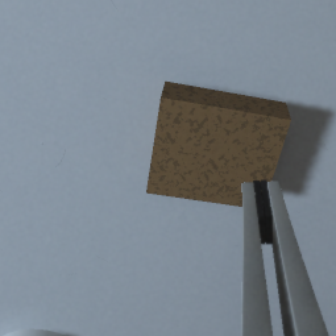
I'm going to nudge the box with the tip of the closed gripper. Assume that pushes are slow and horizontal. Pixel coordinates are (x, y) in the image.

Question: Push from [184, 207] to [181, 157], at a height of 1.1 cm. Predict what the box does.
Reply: It slides, and turns clockwise by about 20° (seen from above).

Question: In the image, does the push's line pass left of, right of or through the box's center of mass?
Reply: Left of it

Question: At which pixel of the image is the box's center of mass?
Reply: [215, 148]

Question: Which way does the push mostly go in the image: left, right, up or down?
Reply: up
